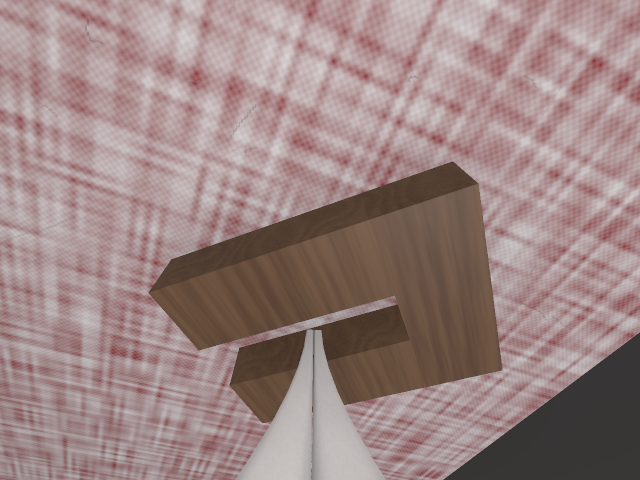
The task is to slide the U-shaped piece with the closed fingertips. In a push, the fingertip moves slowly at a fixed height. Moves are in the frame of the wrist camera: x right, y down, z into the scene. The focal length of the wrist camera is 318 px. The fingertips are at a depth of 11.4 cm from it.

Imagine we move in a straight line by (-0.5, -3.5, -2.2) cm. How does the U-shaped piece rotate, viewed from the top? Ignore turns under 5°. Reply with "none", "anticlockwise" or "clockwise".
clockwise
